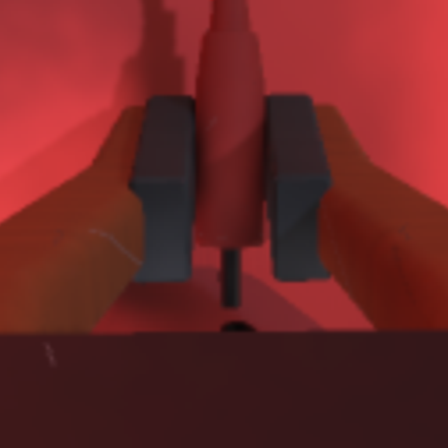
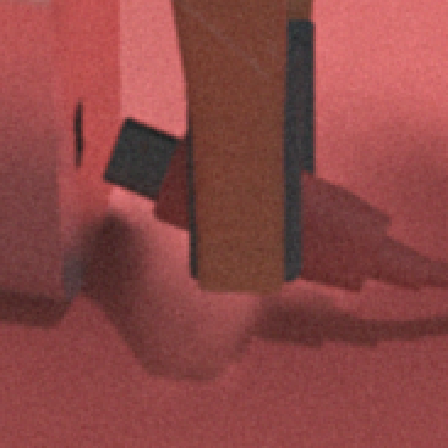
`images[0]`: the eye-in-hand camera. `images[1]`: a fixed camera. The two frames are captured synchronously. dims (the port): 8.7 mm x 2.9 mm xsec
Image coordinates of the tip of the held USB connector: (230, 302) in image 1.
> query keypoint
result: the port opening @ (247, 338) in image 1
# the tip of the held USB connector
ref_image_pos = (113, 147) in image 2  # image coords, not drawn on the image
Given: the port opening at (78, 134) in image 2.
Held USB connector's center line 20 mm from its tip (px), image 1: (230, 134)
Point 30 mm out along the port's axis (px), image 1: (245, 91)
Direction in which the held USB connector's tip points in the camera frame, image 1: [0.00, 0.99, -0.13]
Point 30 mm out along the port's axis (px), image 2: (341, 171)
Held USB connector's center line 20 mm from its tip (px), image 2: (275, 214)
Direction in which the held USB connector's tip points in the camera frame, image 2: [-0.92, -0.38, 0.07]
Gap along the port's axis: 0.0038 m
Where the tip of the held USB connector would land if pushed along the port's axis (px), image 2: (81, 143)
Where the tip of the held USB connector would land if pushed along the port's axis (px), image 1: (230, 332)
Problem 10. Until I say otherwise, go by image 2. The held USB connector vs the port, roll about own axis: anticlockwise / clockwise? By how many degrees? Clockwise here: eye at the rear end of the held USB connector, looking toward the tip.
26° clockwise
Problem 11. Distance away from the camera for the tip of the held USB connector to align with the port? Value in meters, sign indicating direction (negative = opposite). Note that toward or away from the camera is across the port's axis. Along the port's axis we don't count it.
-0.0024
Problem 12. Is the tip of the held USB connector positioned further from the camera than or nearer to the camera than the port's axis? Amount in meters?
0.0024 m further
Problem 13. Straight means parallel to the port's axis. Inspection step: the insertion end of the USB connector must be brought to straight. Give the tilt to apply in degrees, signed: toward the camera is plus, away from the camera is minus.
-4°
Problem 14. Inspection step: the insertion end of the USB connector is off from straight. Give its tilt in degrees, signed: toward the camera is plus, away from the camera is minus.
4°
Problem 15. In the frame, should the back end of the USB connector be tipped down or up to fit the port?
up
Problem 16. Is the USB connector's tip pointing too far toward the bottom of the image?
No
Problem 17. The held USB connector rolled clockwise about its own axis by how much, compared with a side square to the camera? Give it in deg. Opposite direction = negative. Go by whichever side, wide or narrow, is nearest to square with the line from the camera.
-18
